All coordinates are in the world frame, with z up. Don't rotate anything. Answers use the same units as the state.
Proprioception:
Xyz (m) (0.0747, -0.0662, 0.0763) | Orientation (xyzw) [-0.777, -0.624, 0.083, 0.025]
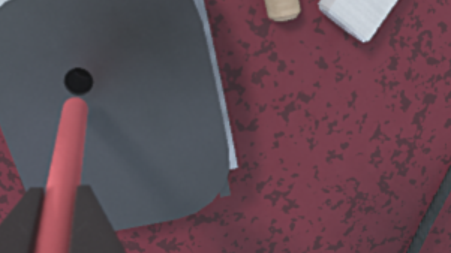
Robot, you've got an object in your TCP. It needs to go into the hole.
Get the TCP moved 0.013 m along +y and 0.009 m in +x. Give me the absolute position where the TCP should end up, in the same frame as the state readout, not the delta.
(0.0837, -0.0532, 0.0763)
